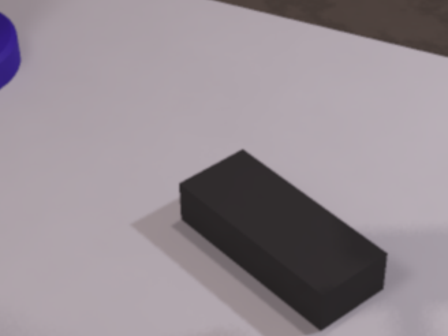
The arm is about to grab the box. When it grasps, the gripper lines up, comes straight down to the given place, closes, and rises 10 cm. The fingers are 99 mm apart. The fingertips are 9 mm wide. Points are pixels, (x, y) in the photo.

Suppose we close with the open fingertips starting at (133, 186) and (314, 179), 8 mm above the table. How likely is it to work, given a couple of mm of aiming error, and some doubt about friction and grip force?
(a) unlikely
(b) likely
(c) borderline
a
